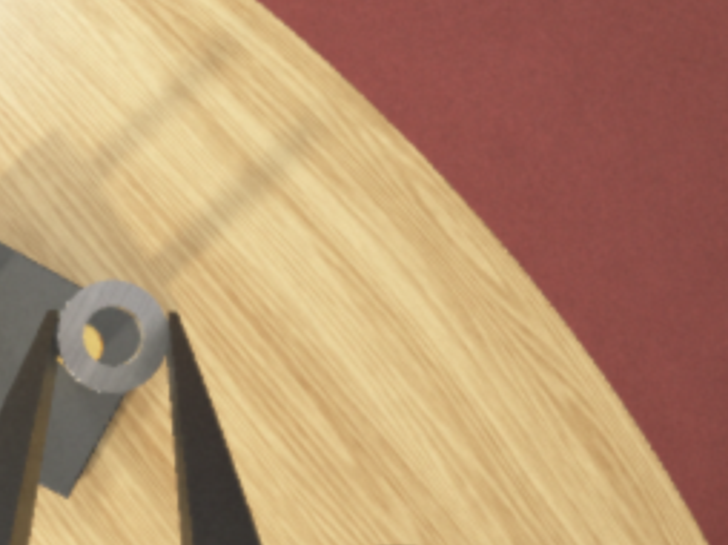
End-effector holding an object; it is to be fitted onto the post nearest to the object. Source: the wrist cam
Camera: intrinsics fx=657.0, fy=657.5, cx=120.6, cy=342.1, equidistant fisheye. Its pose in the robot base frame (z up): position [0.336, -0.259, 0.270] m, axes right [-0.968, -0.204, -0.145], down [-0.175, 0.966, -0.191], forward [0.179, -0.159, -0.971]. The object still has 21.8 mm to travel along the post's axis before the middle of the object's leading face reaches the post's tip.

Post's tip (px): (81, 345)
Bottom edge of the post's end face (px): (81, 363)
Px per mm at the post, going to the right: 3.2
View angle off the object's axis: 10.6°
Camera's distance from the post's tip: 20.2 cm
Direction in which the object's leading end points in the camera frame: [-0.19, 0.05, 0.98]
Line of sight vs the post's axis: 4.1°
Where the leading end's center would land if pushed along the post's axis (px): (104, 341)
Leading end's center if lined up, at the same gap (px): (86, 341)
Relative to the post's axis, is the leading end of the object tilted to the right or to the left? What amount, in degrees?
Can't tell exactly from this view: somewhere between 37.0° left and 5.0° right. A closer look or another angle would help.
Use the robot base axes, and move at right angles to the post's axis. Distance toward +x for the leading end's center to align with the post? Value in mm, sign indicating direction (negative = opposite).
+6.2
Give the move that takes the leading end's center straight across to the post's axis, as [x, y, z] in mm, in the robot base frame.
[6.2, 2.8, 1.6]
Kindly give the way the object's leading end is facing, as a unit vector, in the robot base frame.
[0.35, -0.07, -0.93]
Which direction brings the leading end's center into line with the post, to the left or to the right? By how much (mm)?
6.9 mm left
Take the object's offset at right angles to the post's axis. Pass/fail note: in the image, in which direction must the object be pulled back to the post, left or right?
Left
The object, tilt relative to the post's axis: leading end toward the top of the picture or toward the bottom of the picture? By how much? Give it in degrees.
Hard to tell from this view: probably between 29.0° up and 14.0° down. I'd look again from closer, or from another side.
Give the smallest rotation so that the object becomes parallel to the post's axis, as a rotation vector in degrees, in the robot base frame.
[-1, 4, -1]
